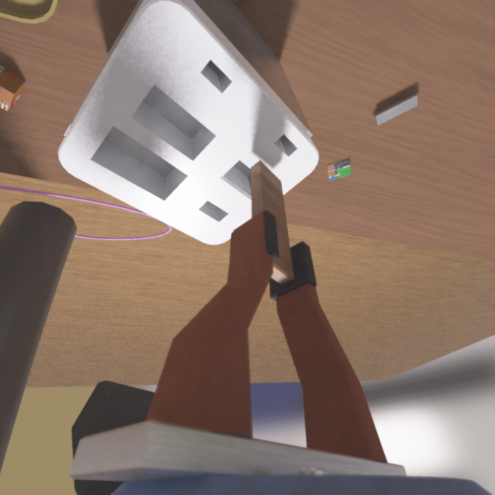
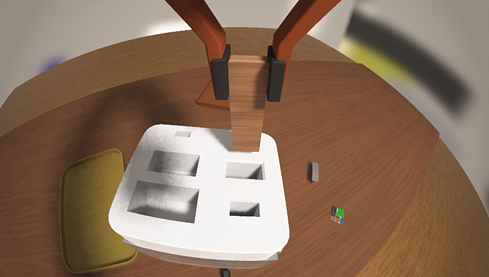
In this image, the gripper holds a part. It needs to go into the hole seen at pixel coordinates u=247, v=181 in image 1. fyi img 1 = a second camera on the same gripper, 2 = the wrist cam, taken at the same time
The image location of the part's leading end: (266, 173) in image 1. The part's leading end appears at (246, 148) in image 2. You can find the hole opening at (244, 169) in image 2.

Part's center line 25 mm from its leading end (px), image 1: (268, 204)
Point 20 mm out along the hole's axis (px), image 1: (252, 204)
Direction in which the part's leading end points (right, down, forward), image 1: [0.00, -0.75, 0.67]
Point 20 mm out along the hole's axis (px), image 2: (248, 148)
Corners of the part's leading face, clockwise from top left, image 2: (234, 145), (257, 146), (257, 151), (234, 151)
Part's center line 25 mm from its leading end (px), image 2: (246, 122)
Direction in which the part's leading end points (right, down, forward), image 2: [-0.01, 0.65, 0.76]
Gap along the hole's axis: 6 mm
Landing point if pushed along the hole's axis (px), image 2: (244, 154)
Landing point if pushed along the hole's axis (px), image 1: (263, 166)

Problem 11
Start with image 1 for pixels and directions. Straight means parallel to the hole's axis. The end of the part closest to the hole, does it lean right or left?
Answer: It leans right.

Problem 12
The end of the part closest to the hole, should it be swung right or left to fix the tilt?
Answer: It should be swung left.

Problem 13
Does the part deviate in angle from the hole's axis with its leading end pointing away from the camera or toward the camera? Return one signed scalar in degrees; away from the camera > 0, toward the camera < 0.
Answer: 2

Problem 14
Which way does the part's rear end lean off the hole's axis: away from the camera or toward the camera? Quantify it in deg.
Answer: 2° toward

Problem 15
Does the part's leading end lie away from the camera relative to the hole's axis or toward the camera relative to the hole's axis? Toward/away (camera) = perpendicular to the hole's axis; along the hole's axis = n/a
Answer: Toward

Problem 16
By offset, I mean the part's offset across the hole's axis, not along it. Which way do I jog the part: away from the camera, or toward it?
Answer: away

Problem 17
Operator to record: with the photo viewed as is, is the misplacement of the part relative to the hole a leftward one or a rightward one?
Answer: Rightward

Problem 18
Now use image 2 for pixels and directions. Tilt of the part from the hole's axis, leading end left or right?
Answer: Right

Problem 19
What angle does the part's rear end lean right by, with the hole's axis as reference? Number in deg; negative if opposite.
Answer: -5

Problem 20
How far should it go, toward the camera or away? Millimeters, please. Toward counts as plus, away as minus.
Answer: +13 mm

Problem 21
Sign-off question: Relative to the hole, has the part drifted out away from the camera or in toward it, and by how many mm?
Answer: Out away from the camera, 13 mm
